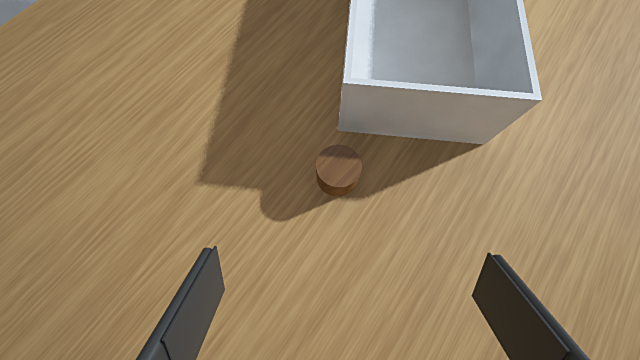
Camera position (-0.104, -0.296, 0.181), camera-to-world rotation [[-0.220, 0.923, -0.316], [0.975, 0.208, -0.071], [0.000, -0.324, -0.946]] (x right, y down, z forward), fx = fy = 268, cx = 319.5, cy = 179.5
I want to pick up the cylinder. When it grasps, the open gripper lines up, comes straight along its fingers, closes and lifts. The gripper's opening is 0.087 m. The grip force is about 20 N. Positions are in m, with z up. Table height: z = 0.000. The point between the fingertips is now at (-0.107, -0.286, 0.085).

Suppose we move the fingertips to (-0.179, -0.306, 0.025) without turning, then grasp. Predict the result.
It's held firmly, and lifts cleanly.

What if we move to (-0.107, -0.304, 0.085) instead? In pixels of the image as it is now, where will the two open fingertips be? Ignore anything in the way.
(173, 256) and (427, 263)

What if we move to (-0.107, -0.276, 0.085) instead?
(251, 275) and (511, 282)

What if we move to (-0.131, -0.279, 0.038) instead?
(280, 225) and (445, 229)

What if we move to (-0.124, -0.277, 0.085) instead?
(262, 224) and (507, 230)

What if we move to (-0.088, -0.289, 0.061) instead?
(219, 314) and (435, 320)

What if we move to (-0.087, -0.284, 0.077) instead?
(215, 329) and (471, 336)

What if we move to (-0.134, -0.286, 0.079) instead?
(250, 197) and (472, 201)

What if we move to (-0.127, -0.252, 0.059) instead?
(329, 240) and (525, 244)
